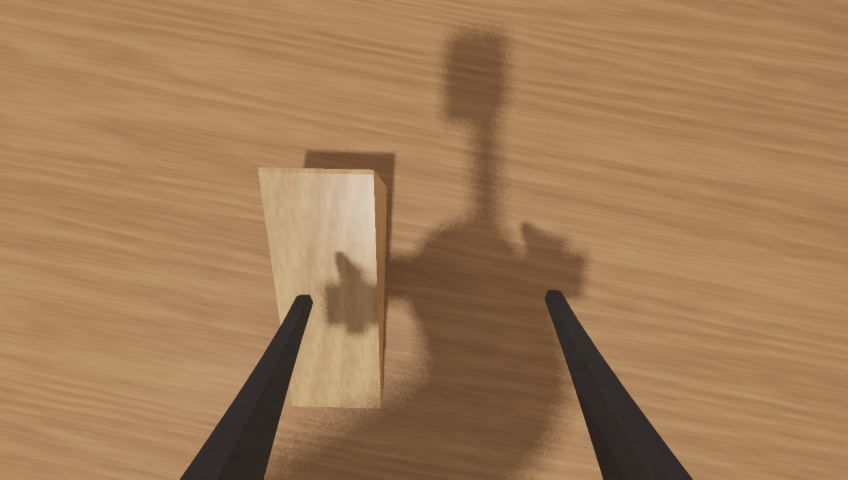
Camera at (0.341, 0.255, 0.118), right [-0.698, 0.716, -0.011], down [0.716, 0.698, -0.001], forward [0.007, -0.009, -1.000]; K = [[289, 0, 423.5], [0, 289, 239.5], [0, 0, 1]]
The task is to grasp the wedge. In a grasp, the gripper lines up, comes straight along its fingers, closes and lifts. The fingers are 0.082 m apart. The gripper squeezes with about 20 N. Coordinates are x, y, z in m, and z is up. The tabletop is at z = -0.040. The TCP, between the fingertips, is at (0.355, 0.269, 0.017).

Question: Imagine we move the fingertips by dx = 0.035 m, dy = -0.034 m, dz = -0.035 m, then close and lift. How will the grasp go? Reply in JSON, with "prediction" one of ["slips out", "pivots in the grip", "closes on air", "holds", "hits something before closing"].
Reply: {"prediction": "holds"}
